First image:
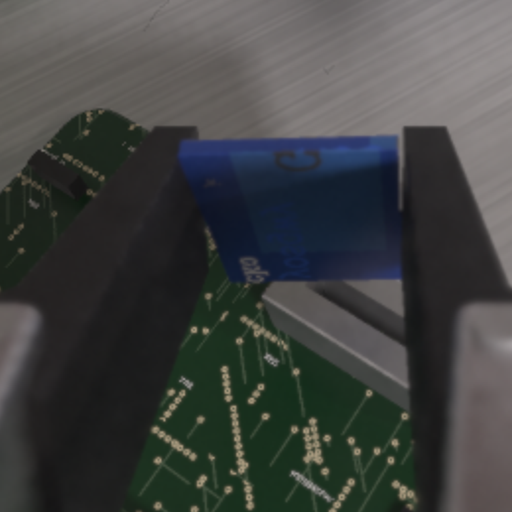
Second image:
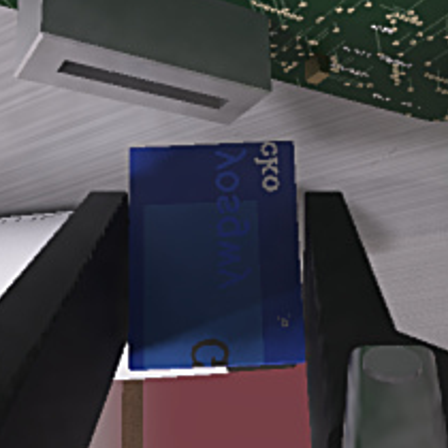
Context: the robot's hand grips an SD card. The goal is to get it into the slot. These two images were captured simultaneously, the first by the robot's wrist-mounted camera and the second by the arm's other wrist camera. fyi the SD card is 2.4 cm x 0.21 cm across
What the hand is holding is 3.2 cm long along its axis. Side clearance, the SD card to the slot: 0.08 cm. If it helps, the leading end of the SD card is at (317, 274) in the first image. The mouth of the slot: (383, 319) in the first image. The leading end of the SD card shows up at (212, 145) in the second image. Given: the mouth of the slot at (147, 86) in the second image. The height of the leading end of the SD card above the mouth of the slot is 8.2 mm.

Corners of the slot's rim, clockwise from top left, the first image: (318, 266), (466, 355), (453, 377), (304, 285)
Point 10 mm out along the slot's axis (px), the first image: (380, 294)
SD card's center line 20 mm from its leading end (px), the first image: (300, 201)
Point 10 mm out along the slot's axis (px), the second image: (147, 149)
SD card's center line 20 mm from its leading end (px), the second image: (215, 280)
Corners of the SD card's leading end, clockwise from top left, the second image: (129, 146), (293, 139), (293, 144), (131, 151)
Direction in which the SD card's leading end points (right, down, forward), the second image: [-0.05, -0.97, 0.25]
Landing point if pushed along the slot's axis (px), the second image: (210, 95)
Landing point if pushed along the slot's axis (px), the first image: (322, 295)
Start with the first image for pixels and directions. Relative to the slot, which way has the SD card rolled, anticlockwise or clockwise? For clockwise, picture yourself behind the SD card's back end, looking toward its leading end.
Anticlockwise
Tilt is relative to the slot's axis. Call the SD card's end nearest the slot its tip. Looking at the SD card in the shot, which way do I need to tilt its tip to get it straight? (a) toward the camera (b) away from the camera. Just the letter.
b
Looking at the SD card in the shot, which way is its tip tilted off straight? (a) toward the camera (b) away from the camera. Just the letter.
a
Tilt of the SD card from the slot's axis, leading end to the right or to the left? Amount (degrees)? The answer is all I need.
1 deg left
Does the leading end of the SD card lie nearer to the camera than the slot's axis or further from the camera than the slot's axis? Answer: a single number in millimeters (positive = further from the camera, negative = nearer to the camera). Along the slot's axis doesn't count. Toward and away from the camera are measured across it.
5.5
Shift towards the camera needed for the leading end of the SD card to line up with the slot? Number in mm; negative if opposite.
5.5
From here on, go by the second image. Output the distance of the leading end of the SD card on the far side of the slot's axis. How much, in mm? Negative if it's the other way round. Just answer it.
2.7
